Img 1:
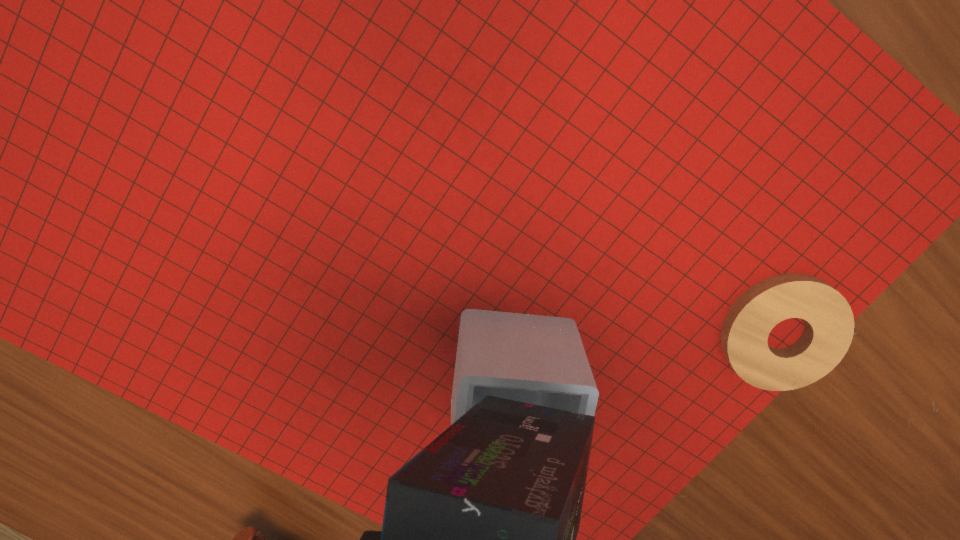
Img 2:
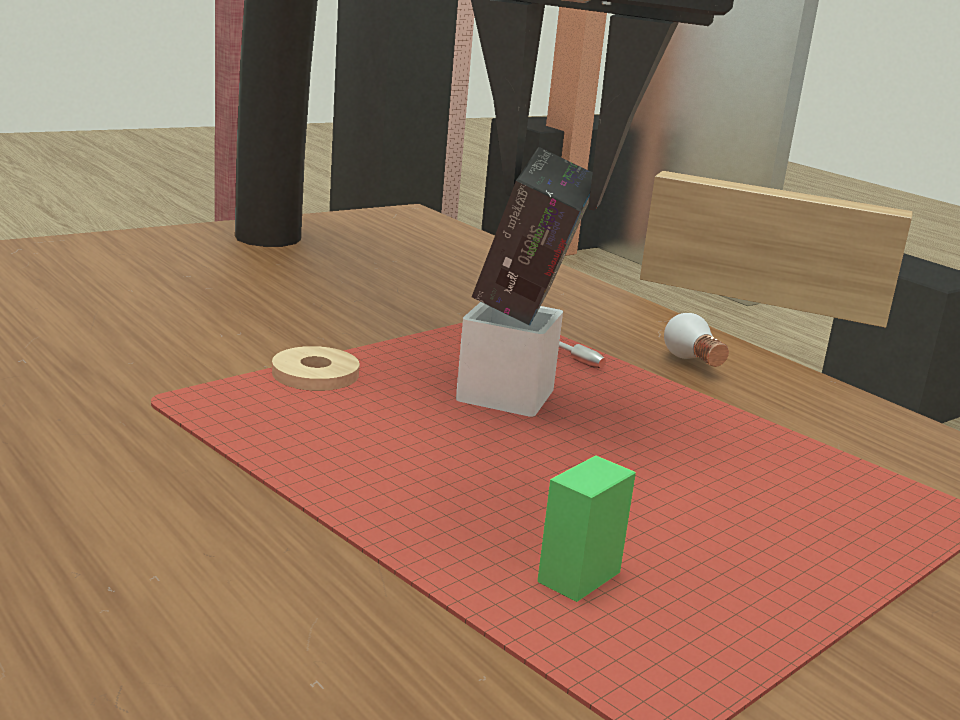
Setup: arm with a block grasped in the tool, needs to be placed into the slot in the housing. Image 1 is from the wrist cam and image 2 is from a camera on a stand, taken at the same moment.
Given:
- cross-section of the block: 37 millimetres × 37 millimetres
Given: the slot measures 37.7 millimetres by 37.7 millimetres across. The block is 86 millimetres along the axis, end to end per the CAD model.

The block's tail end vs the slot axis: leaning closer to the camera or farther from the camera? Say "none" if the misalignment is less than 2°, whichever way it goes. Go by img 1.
closer
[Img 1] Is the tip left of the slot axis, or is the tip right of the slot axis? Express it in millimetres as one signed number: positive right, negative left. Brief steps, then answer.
Tip at [532, 458], slot at [521, 438]
Gap along the axis ≈ 12.5 mm
Pushed straight in, it lands at [529, 435]
Its miss has a component of 8.8 px right
Scale that way ≈ 2.81 px/mm
Offset = 8.8 / 2.81 = 3.1 mm
Answer: 3.1
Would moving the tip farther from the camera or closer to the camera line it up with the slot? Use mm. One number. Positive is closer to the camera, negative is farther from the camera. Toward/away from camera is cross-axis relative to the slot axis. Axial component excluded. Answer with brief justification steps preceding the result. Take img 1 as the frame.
Img 1: tip at [532, 458], slot at [521, 438]
Img 2: tip at [510, 294], slot at [514, 314]
Let g be the gap along the axis, d the offset away from img 1's camera, and s the offset to the right in img 1
s ≈ 3.1 mm
In img 1 it looks 7.0 mm out along the axis: 0.62 g + 0.79 d - 0.01 s = 7.0
In img 2 it looks 11.6 mm out along the axis: 0.95 g + 0.32 d = 11.6
Solving: g = 12.5 mm, d = -0.9 mm
Answer: -0.9
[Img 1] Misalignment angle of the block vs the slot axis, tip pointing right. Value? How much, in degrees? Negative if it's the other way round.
13
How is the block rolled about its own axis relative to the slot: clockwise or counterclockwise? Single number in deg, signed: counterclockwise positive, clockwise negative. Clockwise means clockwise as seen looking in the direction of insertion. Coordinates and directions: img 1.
1
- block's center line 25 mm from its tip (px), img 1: [517, 484]
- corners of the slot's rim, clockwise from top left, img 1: [474, 389], [582, 398], [564, 484], [462, 476]
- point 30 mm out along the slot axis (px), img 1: [528, 499]
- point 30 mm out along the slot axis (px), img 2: [519, 265]
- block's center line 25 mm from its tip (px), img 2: [524, 262]
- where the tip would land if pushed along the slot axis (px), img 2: [508, 314]
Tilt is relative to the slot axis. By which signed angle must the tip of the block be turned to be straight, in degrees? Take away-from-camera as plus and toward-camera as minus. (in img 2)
-24°
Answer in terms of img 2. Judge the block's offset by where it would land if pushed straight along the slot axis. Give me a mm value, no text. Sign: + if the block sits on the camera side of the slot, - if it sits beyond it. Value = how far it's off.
0.9
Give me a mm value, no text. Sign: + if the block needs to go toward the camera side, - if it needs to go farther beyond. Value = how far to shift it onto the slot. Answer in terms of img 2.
-0.9
